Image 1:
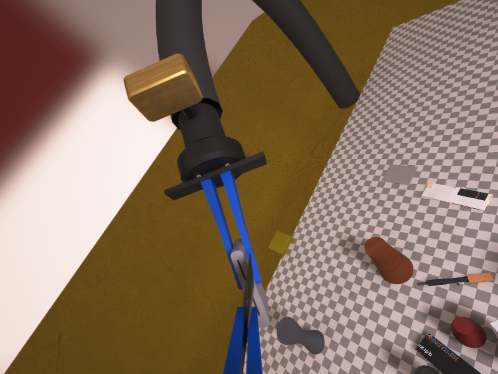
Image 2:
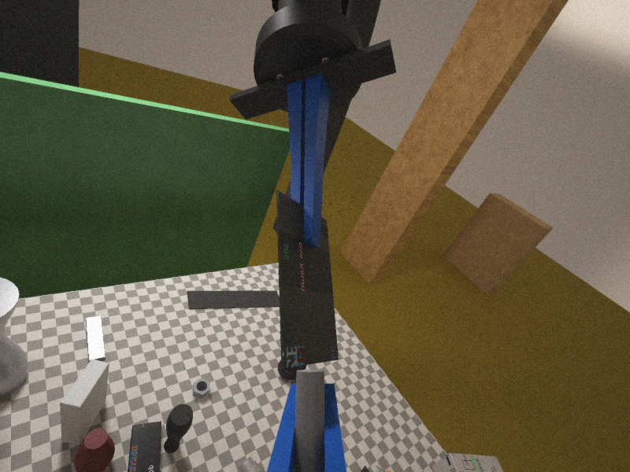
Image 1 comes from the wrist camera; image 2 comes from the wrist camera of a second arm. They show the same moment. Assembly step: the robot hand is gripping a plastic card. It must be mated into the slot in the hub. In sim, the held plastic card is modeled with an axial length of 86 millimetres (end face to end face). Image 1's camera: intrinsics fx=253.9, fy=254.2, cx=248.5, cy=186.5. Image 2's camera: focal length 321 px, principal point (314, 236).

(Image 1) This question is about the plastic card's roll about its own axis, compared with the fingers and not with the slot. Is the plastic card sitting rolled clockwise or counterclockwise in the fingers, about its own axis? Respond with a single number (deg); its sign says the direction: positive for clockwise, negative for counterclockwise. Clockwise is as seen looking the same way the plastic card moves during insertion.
+8
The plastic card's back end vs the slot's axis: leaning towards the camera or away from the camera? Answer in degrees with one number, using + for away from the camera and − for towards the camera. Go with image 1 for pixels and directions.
-5
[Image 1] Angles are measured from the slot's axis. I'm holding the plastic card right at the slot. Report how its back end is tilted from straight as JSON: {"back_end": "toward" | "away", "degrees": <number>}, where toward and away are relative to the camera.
{"back_end": "toward", "degrees": 5}
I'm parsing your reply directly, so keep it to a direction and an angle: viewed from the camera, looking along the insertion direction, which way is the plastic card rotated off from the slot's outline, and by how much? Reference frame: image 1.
clockwise 29°
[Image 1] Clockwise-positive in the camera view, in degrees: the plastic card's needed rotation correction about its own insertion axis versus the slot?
-29°
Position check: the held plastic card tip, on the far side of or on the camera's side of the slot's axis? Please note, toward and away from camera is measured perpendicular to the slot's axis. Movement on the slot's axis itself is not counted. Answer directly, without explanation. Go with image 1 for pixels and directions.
camera's side
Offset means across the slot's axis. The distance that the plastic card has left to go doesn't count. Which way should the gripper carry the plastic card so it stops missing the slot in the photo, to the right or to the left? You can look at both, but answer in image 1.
It should carry it to the right.
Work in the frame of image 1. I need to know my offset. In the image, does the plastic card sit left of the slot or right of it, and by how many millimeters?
Left of it, 2.7 mm
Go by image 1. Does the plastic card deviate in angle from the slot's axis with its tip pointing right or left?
left
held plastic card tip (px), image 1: (246, 282)
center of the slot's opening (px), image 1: (248, 287)
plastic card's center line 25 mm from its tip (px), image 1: (246, 293)
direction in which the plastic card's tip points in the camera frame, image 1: [-0.02, 0.04, 1.00]
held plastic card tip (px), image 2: (313, 363)
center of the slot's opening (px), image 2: (314, 370)
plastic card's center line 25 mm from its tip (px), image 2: (310, 312)
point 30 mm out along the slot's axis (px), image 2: (314, 311)
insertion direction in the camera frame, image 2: [-0.01, 0.92, -0.38]
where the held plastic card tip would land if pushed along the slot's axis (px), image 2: (313, 370)
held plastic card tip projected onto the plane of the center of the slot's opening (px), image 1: (246, 281)
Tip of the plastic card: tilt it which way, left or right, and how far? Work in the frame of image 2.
4° to the left
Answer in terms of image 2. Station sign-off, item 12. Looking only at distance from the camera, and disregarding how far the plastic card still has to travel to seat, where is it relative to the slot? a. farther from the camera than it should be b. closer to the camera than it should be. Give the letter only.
b
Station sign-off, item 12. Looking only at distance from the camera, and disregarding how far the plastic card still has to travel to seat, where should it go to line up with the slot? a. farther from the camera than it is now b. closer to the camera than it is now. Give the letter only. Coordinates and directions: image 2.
a
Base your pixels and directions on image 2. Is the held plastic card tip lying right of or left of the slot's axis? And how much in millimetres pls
0.1 mm left
